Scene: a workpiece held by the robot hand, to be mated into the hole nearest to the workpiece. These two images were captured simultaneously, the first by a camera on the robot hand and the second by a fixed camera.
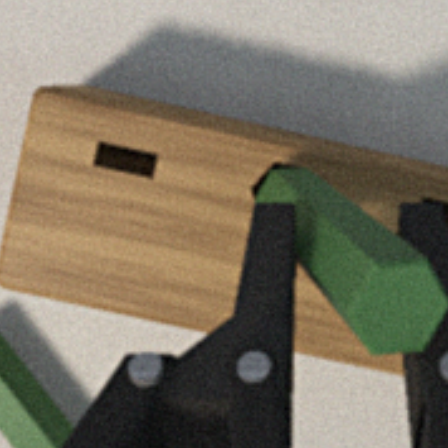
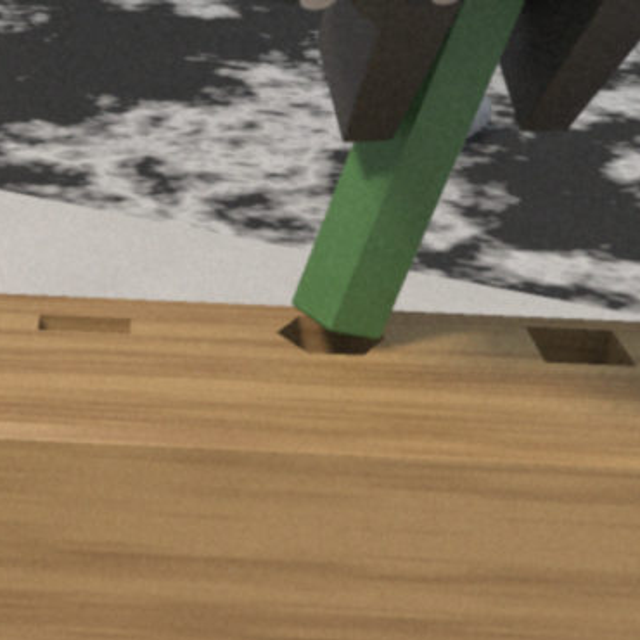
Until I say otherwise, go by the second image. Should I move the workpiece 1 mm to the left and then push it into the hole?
Not yet. Swing the workpiece's tail end 14.4 degrees to the left, pivoting on its tip. Turn it 12.9 degrees clockwise, as seen from its tail end. Then make that move, and push it straight in.
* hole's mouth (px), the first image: [285, 195]
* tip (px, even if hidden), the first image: [288, 198]
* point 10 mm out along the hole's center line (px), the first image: [285, 202]
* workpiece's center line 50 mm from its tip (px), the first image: [360, 269]
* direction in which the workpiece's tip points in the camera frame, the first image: [-0.25, -0.13, 0.96]
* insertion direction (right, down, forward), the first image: [-0.02, -0.04, 1.00]
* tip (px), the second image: [338, 315]
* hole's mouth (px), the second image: [330, 335]
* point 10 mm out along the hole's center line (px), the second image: [338, 271]
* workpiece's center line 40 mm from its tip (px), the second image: [445, 54]
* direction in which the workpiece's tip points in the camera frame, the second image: [-0.27, 0.84, 0.48]
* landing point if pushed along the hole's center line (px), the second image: [336, 335]
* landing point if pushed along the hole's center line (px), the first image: [288, 196]
